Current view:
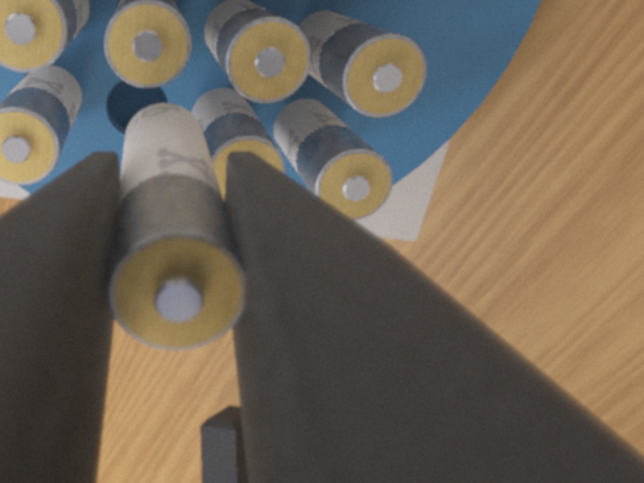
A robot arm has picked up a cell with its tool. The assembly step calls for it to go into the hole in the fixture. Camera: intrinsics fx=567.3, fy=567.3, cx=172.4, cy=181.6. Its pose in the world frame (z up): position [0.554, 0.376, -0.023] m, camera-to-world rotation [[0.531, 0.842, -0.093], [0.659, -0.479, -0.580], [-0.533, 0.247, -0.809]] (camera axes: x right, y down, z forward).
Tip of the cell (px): (164, 140)
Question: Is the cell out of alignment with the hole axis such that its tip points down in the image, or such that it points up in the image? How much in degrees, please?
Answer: 0°
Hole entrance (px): (137, 107)
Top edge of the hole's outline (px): (136, 76)
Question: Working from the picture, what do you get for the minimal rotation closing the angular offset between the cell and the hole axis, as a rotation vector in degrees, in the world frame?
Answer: [0, 0, 0]
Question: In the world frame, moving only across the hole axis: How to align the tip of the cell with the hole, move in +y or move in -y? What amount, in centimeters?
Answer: -y, 0.5 cm
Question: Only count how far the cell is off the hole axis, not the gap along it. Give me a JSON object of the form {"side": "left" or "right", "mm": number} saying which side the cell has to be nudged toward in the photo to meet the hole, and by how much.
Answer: {"side": "left", "mm": 5}
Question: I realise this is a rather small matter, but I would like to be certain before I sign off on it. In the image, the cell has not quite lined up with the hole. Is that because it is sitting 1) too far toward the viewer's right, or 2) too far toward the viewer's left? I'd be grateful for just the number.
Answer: 1
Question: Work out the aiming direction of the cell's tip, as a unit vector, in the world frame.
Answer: [-0.43, -0.38, -0.82]
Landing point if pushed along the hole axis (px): (160, 97)
